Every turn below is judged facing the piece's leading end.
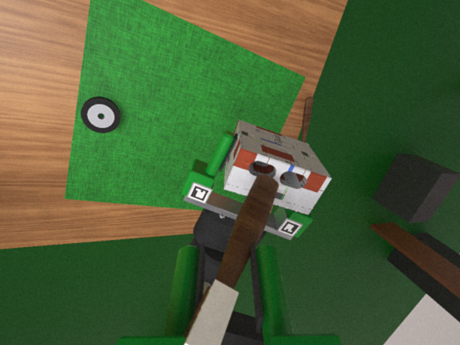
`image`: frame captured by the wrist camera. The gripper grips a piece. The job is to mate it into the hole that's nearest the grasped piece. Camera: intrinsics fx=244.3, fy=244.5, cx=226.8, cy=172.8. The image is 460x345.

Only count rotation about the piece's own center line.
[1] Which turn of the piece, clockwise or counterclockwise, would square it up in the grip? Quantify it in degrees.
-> 20° clockwise
